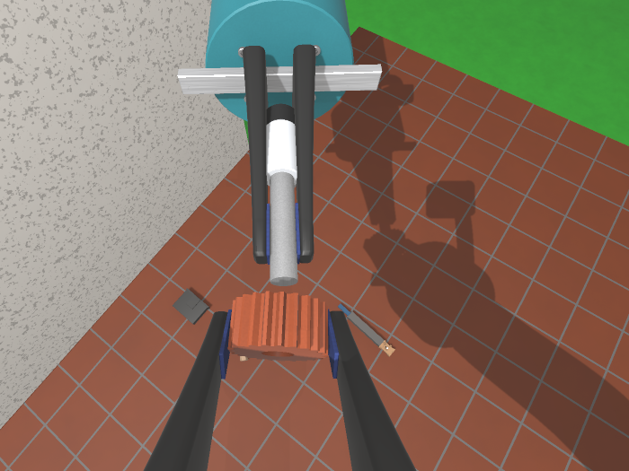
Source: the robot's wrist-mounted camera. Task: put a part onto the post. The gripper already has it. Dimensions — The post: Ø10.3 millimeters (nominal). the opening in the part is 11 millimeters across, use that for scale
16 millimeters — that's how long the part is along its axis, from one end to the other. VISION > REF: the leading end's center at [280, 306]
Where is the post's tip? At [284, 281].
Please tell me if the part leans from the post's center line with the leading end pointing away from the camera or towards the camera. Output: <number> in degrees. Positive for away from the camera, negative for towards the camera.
0

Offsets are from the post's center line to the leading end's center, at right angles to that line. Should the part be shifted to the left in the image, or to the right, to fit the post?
It should be shifted to the right.

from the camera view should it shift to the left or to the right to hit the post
to the right

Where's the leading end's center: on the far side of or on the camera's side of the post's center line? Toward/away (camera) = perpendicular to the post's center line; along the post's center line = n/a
Camera's side

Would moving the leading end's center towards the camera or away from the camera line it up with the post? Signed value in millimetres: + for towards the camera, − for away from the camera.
-4.6

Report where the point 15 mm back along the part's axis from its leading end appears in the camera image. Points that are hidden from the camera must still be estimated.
[277, 350]

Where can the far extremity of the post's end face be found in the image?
[284, 286]

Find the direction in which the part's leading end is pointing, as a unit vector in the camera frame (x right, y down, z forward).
[0.05, -0.90, 0.43]

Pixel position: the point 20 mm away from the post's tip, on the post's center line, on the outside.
[285, 336]

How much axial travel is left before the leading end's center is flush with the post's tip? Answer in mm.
10.6 mm

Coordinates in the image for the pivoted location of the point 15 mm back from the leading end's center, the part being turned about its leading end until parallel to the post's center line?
[280, 350]

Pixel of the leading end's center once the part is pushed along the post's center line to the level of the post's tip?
[279, 277]
